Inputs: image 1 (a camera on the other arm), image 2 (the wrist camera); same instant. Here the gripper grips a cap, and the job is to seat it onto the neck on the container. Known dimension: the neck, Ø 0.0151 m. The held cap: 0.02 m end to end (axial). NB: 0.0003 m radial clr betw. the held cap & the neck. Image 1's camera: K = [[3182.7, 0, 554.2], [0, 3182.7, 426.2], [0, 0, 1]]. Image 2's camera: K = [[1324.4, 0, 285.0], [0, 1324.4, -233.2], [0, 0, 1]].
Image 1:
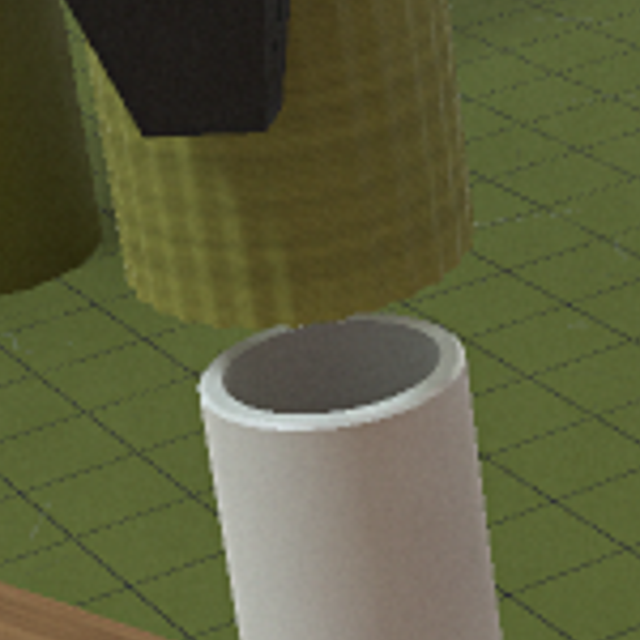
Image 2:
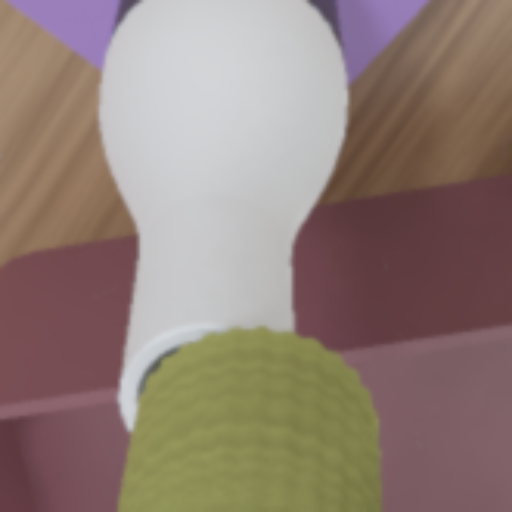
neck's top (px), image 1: (331, 366)
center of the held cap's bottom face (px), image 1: (301, 249)
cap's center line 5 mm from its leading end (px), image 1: (289, 168)
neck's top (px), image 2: (207, 401)
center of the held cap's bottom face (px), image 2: (256, 429)
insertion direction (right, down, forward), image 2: [-0.02, -0.26, 0.97]
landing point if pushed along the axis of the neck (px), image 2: (256, 382)
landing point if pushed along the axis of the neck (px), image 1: (314, 336)
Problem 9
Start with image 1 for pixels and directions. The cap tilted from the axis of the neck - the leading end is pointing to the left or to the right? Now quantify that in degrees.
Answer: 0°
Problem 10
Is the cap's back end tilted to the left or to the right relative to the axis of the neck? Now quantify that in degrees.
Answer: 0°
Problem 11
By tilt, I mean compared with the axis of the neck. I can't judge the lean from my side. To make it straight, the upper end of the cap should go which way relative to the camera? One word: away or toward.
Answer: away
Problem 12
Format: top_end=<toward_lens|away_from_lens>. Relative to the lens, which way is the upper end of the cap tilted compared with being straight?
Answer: top_end=toward_lens
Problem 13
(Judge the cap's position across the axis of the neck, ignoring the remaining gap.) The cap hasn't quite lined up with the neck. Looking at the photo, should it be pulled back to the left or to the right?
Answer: It should be pulled back to the right.
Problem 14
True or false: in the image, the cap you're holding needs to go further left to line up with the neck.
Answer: False
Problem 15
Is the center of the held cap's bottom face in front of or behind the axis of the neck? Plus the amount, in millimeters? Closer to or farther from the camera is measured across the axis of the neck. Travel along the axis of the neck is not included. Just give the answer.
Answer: 4.5 mm behind
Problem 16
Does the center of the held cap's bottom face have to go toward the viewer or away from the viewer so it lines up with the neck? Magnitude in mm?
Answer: 4.5 mm toward
